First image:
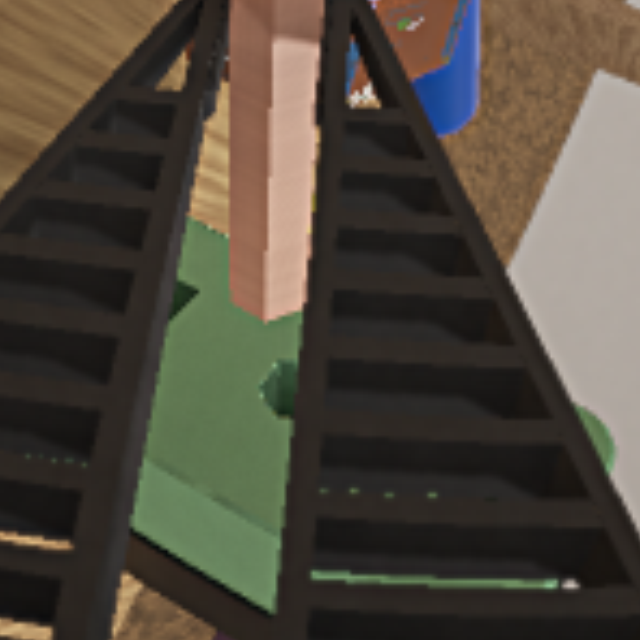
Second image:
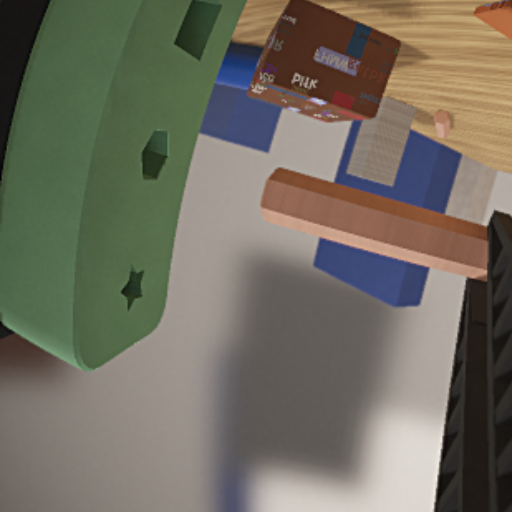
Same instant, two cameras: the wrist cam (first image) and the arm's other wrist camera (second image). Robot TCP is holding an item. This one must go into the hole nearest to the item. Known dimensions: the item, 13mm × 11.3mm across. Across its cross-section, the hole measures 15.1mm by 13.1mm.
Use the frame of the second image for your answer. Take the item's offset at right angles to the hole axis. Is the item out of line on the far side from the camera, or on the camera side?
On the camera side, 11.3 mm.
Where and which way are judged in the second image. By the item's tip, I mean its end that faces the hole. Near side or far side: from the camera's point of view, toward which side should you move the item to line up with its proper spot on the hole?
Far side
